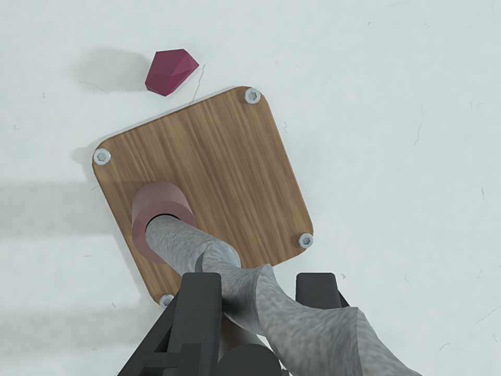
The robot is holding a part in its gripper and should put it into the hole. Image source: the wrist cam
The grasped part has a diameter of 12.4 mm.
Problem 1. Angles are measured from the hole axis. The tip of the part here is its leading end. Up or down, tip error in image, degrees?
Down 7°
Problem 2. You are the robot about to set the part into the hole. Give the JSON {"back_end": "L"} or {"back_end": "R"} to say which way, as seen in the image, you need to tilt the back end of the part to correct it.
{"back_end": "L"}
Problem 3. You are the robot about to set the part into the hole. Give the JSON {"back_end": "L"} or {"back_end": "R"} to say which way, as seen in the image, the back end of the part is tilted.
{"back_end": "R"}
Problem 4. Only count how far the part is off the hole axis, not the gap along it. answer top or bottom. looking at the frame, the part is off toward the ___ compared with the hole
top
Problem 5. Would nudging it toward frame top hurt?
Yes
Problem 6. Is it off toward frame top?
Yes
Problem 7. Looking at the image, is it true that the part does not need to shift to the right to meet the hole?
No
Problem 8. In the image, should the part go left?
No
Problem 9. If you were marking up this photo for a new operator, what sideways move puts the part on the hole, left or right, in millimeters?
Right, 1 mm
